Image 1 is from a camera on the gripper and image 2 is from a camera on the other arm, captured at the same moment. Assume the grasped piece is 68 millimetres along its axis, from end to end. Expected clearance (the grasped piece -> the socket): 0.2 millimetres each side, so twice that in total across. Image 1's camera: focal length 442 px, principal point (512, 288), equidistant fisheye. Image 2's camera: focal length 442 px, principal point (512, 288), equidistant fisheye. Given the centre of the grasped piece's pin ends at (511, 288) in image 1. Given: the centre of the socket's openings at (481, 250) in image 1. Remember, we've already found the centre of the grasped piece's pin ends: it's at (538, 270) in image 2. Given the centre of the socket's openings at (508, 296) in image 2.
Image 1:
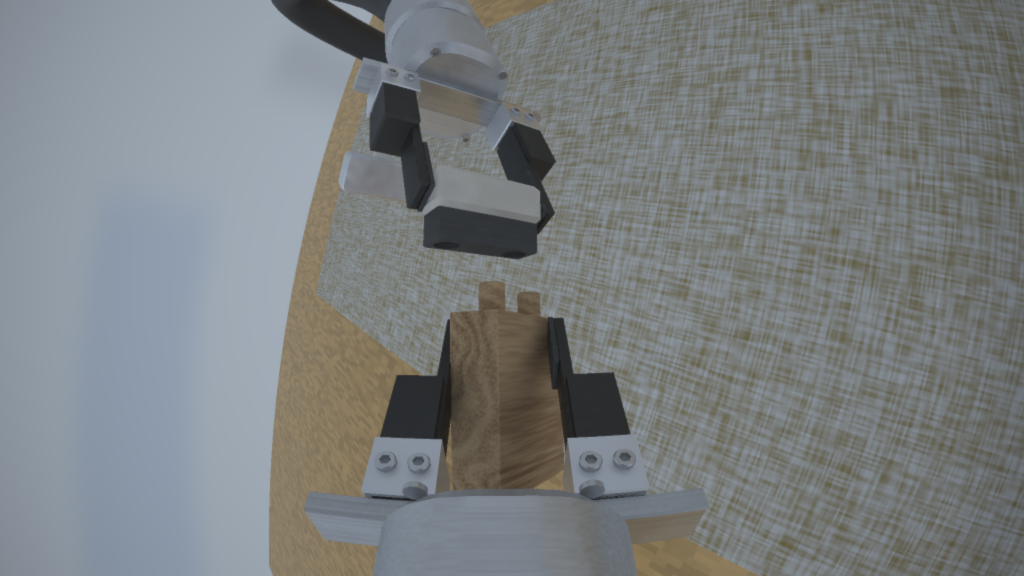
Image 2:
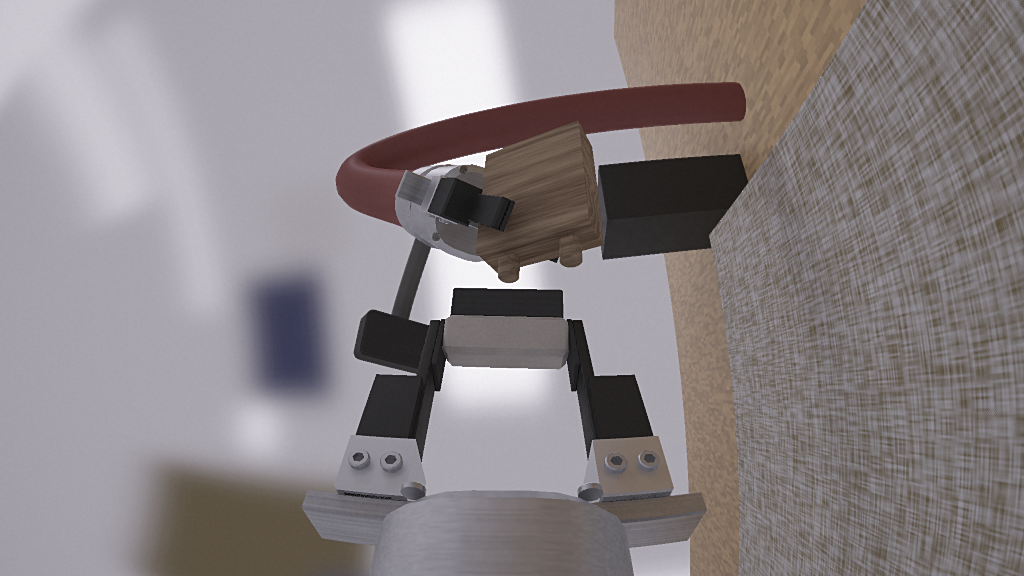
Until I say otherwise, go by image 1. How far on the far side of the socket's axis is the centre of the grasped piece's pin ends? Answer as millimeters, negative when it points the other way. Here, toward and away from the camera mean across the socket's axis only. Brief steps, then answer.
Image 1: tip at (511, 288), socket at (481, 250)
Image 2: tip at (538, 270), socket at (508, 296)
Let g be the gap along the axis, d the offset away from image 1's camera, and s the offset to the right in image 1
s ≈ 10.0 mm
In image 1 it looks 13.1 mm out along the axis: 0.97 g + 0.24 d - 0.01 s = 13.1
In image 2 it looks 11.1 mm across the axis (right is positive): 0.49 d + 0.87 s = 11.1
Solving: g = 12.4 mm, d = 4.9 mm
=> 4.9
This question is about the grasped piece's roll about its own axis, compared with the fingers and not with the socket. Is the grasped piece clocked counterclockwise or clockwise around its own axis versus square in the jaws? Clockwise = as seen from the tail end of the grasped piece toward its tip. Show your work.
Across its tip, its midline runs from (501, 289) to (522, 287)
Square in the fingers, that would run from (499, 288) to (523, 288)
So it's rolled about 29° counterclockwise
=> Counterclockwise
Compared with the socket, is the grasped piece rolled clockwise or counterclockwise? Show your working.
Across its tip, its midline runs from (501, 289) to (522, 287)
Matched to the socket, that would run from (505, 289) to (518, 286)
So it's rolled about 27° clockwise
=> Clockwise
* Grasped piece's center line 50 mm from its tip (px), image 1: (513, 433)
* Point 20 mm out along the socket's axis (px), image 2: (510, 251)
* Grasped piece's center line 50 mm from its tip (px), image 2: (538, 176)
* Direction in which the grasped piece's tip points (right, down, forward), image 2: [-0.03, 0.86, -0.51]
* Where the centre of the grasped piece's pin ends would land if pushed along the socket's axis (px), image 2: (538, 299)
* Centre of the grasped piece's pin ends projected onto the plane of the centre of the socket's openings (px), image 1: (510, 253)
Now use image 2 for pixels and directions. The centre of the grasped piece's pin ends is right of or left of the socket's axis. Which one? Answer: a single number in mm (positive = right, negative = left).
11.1
